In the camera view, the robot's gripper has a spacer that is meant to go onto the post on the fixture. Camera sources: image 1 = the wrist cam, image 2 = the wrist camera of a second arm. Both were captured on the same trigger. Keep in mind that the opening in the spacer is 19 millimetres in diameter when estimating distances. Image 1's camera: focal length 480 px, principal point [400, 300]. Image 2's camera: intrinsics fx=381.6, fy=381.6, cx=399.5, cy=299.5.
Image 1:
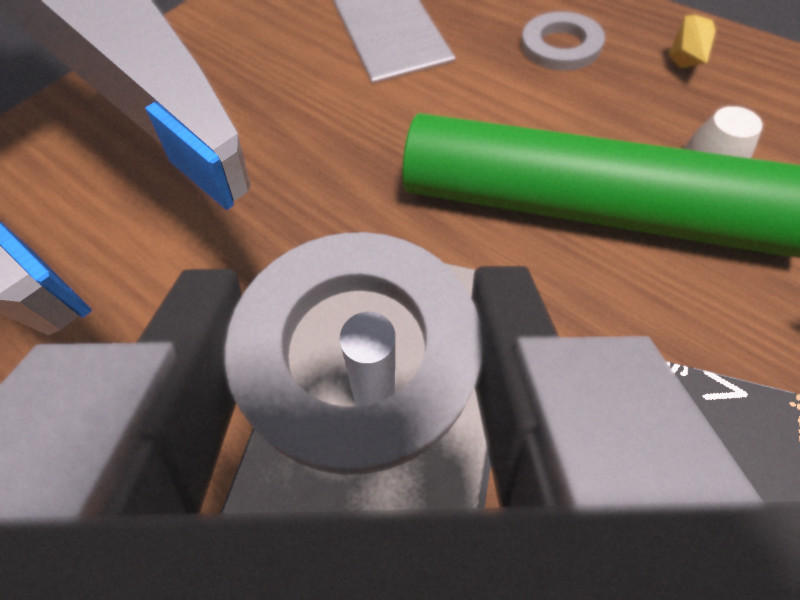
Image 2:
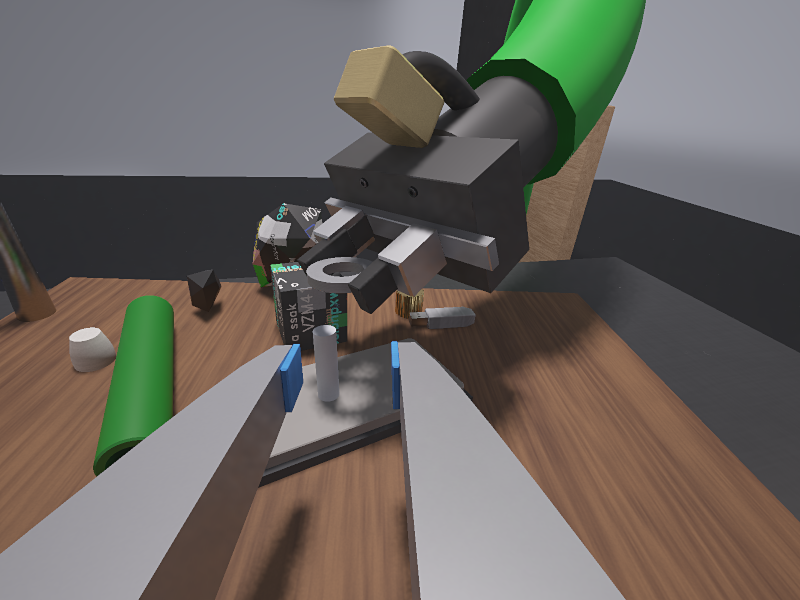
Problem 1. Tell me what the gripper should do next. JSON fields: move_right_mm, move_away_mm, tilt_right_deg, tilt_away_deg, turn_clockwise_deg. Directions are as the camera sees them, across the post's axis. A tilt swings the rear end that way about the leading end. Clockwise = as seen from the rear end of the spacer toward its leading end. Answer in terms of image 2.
{"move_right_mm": -10.3, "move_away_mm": -6.5, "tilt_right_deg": 0, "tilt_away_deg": 1, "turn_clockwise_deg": 0}
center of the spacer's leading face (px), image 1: [357, 349]
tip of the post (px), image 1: [367, 336]
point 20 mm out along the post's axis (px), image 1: [361, 285]
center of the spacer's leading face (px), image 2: [343, 278]
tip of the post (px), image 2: [324, 330]
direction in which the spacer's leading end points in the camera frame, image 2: [-0.02, 0.90, 0.43]
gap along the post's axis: 23.2 mm
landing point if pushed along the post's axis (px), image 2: [345, 322]
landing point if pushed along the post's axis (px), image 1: [365, 398]
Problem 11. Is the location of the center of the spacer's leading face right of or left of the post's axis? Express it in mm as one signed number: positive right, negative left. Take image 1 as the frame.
-2.0
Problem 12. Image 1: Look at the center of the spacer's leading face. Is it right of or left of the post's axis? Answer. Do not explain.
left
